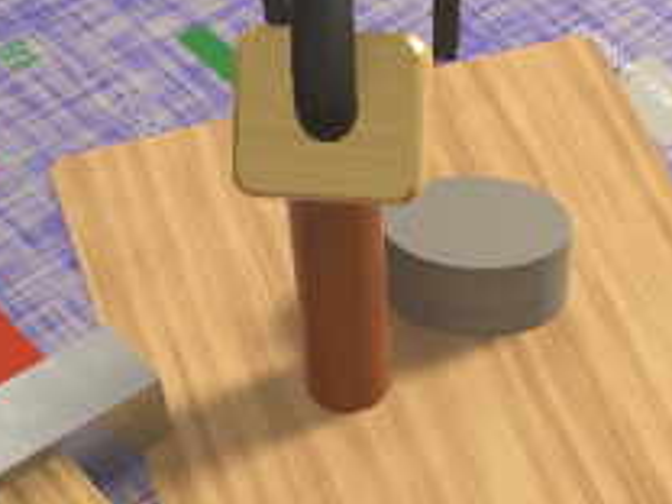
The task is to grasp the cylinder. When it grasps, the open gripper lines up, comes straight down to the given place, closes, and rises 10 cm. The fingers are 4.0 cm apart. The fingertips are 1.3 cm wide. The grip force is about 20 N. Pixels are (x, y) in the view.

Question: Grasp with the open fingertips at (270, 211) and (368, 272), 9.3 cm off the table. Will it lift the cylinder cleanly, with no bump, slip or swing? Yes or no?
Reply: No
